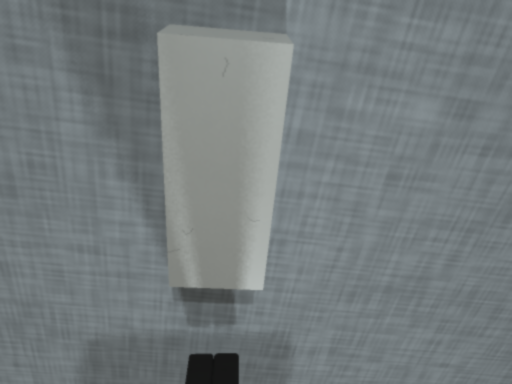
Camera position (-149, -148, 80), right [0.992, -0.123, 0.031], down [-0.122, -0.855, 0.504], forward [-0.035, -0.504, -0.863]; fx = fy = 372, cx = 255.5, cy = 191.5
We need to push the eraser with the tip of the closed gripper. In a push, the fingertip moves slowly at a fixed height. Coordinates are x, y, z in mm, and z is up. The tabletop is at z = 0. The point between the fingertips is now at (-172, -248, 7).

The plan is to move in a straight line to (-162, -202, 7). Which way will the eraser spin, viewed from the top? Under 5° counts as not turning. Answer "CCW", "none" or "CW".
none
